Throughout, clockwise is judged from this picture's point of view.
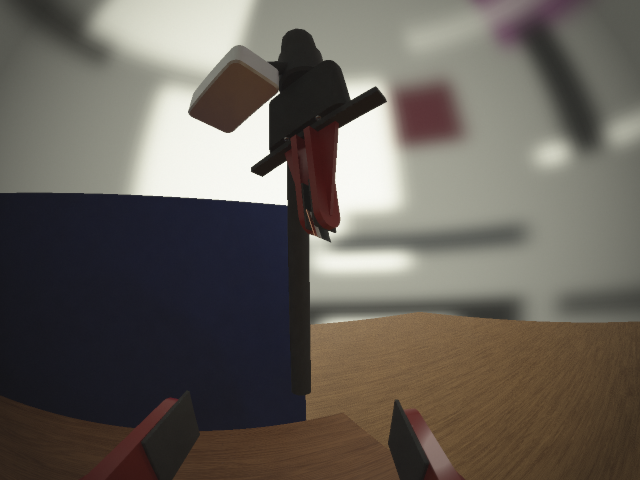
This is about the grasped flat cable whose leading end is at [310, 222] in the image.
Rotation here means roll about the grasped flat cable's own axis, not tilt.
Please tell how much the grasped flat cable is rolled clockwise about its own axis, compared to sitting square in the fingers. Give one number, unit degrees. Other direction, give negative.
-8
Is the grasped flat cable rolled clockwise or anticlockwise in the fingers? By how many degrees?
Anticlockwise, 8°
